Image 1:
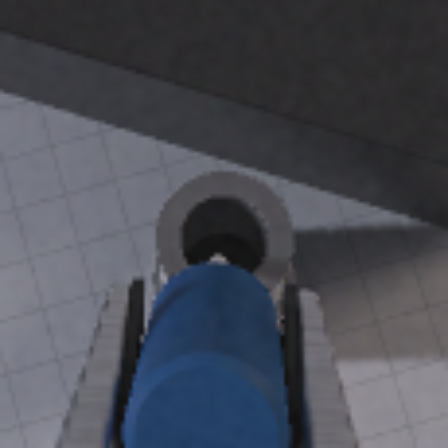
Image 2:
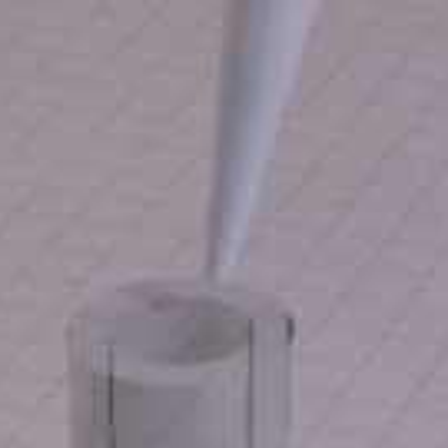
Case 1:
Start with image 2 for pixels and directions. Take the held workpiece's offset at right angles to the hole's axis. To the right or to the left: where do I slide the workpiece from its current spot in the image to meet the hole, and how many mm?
To the left, 2.9 mm
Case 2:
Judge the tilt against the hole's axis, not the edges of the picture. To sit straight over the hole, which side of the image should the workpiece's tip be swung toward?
Right
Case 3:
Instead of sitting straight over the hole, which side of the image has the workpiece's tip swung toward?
Left
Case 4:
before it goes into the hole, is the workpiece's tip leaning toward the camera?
yes
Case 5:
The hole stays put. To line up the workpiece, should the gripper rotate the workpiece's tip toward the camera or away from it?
Rotate the tip 12° away from the camera.
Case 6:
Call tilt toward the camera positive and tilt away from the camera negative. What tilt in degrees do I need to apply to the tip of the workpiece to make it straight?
-12°
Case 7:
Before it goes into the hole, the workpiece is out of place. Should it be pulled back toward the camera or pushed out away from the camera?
Pulled back
